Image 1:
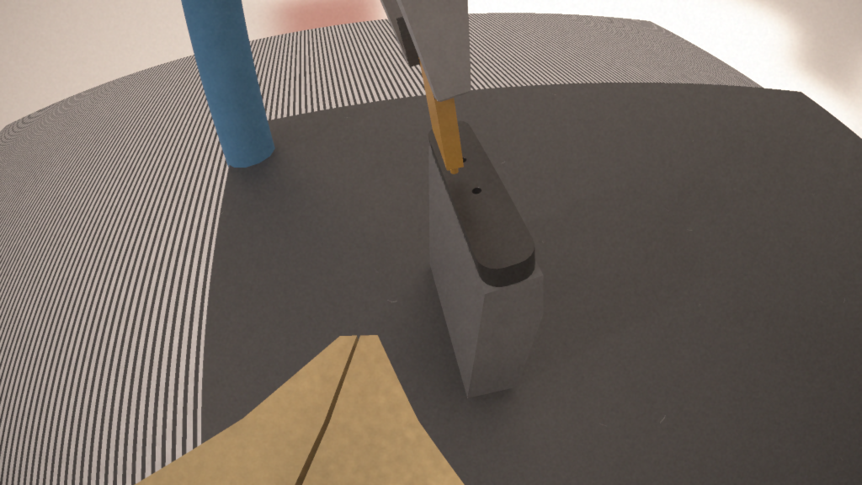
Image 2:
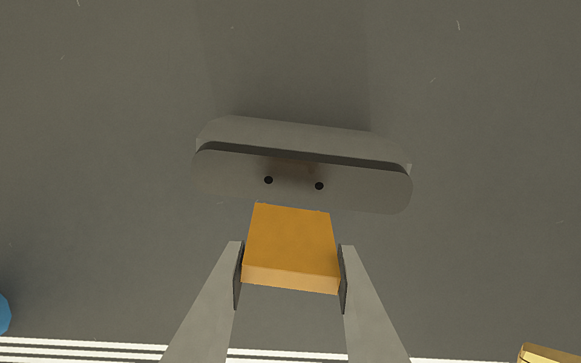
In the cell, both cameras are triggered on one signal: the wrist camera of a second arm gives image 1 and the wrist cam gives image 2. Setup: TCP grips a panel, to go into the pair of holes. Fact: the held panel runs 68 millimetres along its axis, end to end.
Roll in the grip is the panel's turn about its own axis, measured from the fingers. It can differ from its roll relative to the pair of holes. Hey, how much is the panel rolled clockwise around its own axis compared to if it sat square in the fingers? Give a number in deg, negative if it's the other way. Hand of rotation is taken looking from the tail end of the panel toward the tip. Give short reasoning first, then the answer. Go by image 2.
Across its tip, its midline runs from [260, 205] to [321, 213]
Square in the fingers, that would run from [260, 208] to [321, 210]
So it's rolled about 7° clockwise
So: 7

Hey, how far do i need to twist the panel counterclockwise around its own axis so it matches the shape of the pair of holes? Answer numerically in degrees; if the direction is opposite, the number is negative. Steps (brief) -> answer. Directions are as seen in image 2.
Across its tip, its midline runs from [260, 205] to [321, 213]
Matched to the pair of holes, that would run from [260, 206] to [321, 212]
So it's rolled about 2° clockwise
So: 2

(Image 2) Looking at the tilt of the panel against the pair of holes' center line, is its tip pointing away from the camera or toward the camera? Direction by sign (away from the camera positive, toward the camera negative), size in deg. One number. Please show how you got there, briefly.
Tip at [291, 209]
50 mm back along its center line: [290, 257]
If it were straight, that would be at [289, 261]
The difference has a component of 4.6 px toward the camera
At about 1.78 px/mm, that's 4.6 / 1.78 = 2.6 mm
Its tail end leans asin(2.6 / 50) = 3° that way, so its tip points away from the camera
So: 3

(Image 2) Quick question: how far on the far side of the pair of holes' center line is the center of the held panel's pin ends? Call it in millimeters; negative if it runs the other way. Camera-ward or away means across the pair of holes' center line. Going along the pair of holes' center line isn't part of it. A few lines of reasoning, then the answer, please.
Image 2: tip at [291, 209], pair of holes at [293, 183]
Image 1: tip at [448, 156], pair of holes at [469, 174]
Let g be the gap along the axis, d the offset away from image 2's camera, and s the offset to the right in image 2
s ≈ -1.1 mm
In image 2 it looks 15.4 mm out along the axis: 0.42 g + 0.91 d = 15.4
In image 1 it looks 12.3 mm out along the axis: 0.78 g - 0.15 d - 0.6 s = 12.3
Solving: g = 16.7 mm, d = 9.2 mm
So: 9.2

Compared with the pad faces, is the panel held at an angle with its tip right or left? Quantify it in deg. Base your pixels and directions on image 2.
Left, 1°

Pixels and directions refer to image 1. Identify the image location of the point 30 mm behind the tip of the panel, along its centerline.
[440, 109]

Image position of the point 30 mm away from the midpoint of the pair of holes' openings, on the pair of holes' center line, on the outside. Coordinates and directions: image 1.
[460, 132]

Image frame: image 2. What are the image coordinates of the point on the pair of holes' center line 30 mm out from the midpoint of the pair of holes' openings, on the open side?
[293, 206]

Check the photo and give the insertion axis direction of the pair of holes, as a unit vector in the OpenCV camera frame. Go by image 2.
[0.02, -0.42, 0.91]

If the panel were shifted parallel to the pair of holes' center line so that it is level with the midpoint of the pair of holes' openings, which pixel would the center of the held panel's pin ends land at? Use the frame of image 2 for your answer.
[291, 196]

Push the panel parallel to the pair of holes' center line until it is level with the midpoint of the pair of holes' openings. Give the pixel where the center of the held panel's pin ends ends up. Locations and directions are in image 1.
[453, 178]
